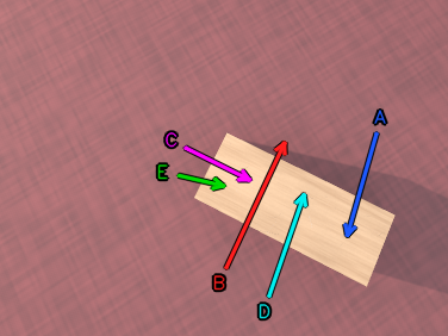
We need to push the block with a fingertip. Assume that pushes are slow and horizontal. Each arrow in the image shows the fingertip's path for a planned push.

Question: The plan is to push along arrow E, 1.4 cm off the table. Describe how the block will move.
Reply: It slides along with almost no turn.
